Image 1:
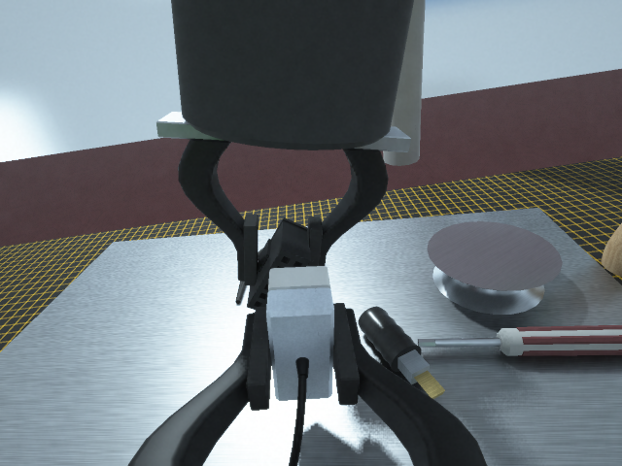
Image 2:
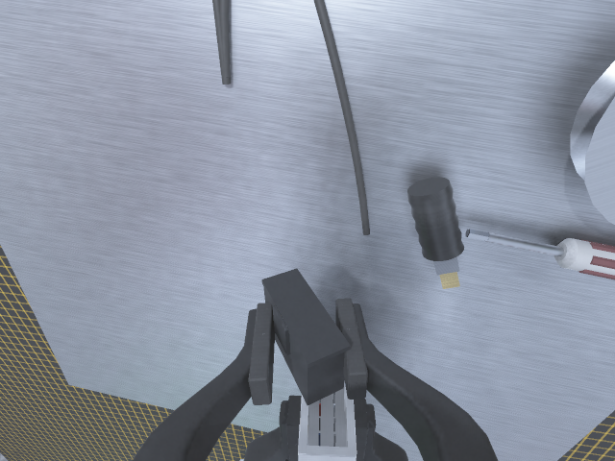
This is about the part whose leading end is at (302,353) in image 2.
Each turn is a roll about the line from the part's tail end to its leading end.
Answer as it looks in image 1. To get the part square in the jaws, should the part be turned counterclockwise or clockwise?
Counterclockwise
